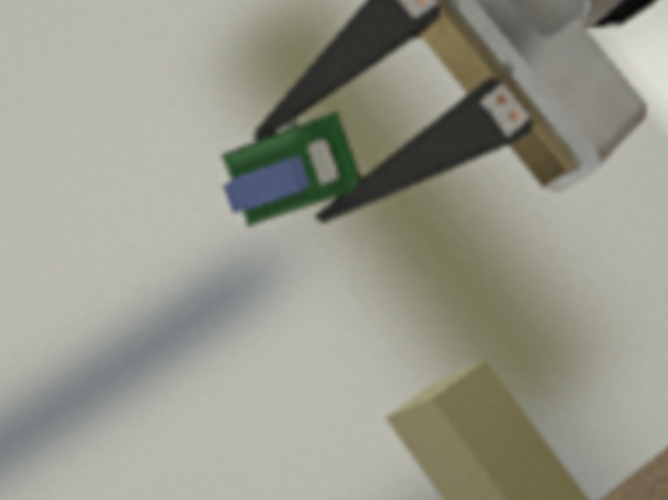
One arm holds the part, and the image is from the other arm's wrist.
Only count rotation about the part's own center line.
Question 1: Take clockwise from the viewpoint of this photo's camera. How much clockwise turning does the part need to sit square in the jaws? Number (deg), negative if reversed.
-18.8
